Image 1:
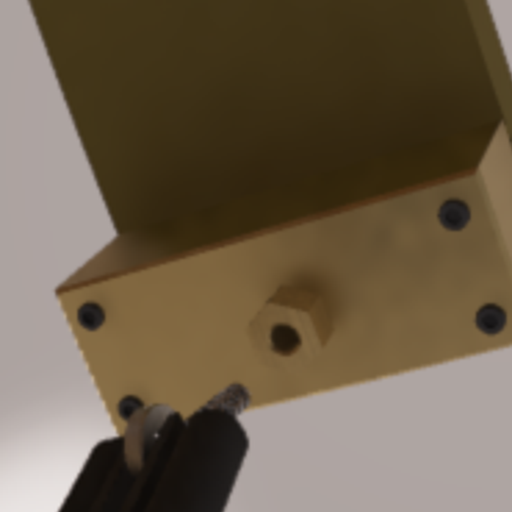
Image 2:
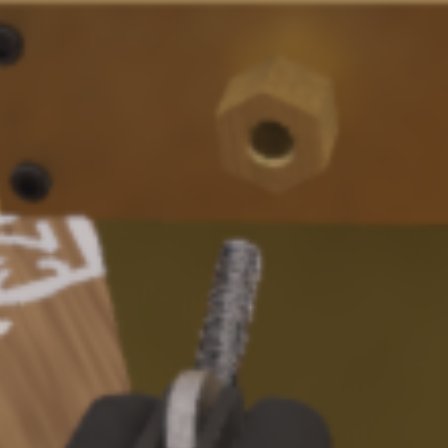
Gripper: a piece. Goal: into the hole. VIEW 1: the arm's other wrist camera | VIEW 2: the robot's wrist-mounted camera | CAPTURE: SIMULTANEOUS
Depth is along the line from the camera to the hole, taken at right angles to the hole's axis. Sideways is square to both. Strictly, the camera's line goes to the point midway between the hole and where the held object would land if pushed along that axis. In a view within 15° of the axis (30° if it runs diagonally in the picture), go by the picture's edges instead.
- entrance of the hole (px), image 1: (283, 339)
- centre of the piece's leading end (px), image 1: (238, 396)
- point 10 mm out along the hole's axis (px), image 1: (264, 367)
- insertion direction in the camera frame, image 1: [0.12, -0.27, 0.96]
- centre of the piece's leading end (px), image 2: (240, 254)
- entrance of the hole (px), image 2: (270, 143)
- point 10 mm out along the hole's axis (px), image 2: (248, 200)
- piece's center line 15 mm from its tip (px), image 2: (215, 376)
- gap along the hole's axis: 18.8 mm
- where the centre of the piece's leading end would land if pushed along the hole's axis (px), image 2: (281, 143)
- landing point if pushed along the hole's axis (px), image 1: (276, 341)
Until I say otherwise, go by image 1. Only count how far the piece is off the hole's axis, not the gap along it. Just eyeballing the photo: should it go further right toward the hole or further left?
It should go further right.
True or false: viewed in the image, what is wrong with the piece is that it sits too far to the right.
False
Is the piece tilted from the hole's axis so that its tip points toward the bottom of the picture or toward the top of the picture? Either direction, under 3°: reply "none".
down
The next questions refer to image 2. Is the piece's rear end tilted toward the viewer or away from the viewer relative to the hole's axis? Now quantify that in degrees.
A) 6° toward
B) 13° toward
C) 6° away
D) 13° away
C
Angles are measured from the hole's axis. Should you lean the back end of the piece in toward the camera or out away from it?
toward
